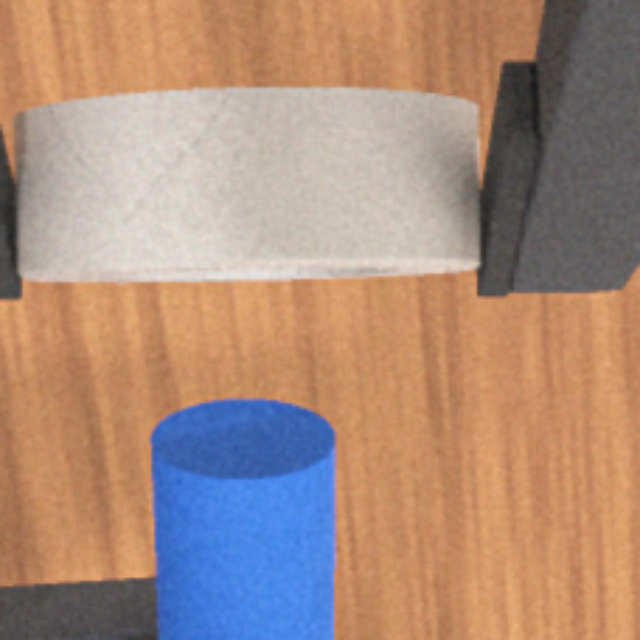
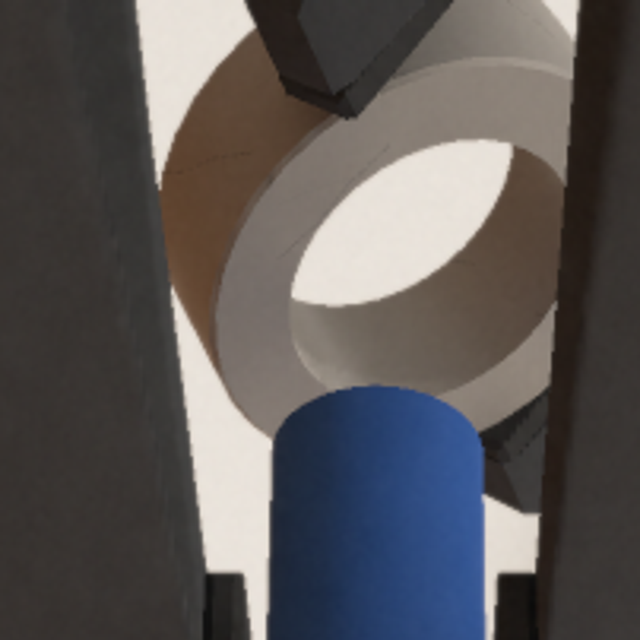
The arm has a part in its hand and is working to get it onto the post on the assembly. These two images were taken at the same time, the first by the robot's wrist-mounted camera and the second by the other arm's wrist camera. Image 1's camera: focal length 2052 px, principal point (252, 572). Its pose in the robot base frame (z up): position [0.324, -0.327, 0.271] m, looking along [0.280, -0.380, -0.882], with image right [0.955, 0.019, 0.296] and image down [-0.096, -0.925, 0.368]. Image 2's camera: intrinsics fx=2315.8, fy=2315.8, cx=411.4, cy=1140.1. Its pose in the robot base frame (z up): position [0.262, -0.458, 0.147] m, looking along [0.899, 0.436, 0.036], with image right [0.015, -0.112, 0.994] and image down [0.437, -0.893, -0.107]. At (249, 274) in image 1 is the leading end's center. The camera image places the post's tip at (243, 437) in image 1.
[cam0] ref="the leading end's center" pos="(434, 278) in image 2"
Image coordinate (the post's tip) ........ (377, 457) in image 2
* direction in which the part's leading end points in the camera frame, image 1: [0.02, 0.99, 0.11]
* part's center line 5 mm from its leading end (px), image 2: (401, 223)

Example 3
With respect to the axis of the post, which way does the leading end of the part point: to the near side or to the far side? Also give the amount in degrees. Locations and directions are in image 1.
near side, 23°

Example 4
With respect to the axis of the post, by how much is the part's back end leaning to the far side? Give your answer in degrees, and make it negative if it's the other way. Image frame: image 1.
23
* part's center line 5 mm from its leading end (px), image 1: (247, 188)
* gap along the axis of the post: 12.2 mm
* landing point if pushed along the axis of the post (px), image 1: (252, 460)
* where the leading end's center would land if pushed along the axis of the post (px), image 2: (435, 452)
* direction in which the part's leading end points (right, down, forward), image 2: [0.38, 0.81, -0.45]
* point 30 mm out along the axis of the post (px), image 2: (380, 52)

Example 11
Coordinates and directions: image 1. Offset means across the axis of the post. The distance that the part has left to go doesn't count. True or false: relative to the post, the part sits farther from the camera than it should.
False

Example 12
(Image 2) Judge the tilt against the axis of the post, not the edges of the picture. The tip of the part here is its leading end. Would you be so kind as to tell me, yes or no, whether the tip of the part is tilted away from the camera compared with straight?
No
